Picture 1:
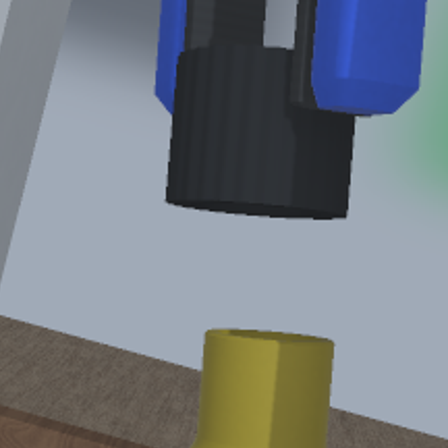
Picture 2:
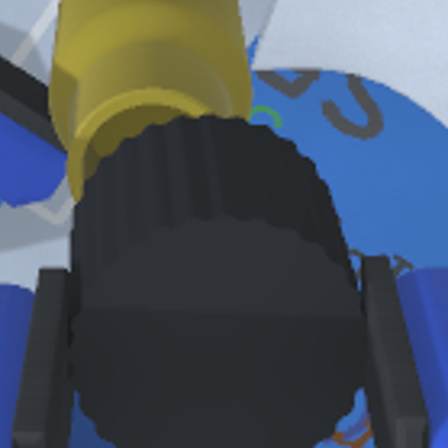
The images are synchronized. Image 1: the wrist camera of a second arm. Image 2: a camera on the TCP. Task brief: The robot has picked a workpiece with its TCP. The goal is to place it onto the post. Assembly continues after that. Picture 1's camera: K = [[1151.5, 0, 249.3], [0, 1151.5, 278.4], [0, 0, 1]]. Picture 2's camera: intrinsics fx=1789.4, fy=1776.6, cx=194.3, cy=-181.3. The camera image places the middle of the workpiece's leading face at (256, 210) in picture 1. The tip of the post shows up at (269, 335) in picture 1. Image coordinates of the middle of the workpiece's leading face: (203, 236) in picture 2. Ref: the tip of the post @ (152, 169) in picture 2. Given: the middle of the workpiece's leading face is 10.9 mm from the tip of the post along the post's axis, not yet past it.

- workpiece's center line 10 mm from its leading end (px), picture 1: (265, 99)
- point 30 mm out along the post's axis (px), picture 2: (158, 421)
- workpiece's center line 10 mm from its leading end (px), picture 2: (215, 323)
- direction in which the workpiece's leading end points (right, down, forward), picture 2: [-0.06, -0.26, 0.96]
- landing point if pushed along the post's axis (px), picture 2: (197, 161)
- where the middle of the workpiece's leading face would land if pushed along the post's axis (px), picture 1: (246, 331)
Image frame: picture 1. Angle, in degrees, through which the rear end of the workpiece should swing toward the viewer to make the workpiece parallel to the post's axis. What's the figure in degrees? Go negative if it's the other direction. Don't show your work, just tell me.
2
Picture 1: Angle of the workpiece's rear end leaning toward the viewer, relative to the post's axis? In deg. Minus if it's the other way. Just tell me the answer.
-2
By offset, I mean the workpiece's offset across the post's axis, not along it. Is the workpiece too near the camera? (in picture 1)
No
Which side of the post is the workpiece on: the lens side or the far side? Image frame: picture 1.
the far side
